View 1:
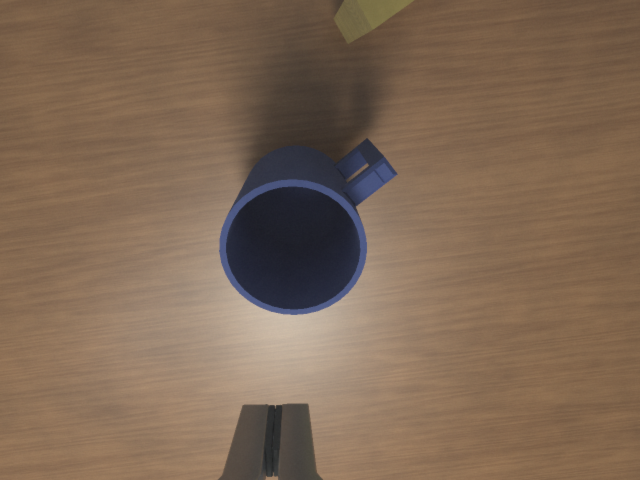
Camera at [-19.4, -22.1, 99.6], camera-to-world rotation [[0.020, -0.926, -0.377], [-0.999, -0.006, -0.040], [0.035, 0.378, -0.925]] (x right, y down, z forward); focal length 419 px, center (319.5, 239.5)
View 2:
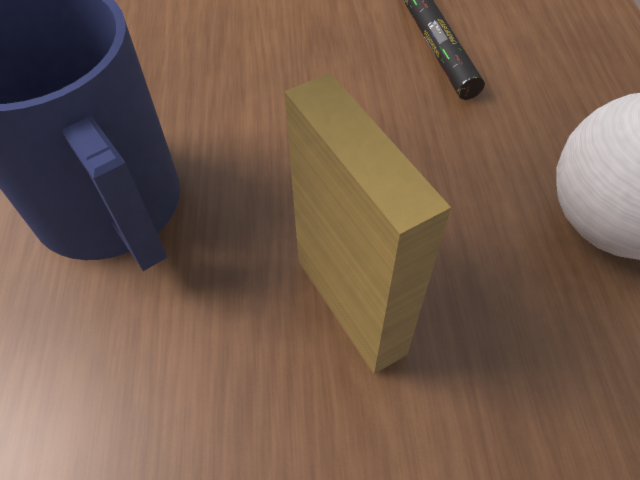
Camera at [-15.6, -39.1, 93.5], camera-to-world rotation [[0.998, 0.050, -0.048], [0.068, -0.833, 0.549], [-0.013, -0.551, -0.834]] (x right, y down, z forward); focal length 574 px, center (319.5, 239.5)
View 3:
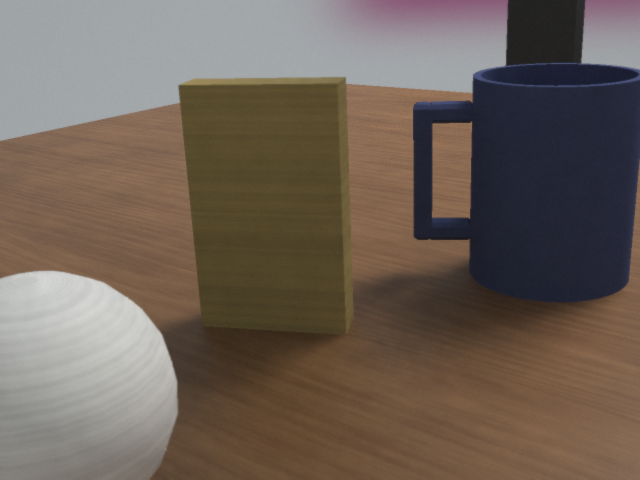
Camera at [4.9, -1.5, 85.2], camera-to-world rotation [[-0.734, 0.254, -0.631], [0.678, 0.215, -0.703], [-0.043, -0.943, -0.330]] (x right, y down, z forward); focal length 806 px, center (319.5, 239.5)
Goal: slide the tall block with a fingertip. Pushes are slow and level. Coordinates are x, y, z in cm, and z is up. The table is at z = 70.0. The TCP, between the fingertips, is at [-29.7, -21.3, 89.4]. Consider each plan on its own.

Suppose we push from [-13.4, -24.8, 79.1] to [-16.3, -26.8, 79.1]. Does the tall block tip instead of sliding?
Yes

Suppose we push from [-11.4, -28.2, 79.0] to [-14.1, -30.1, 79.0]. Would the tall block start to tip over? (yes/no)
yes
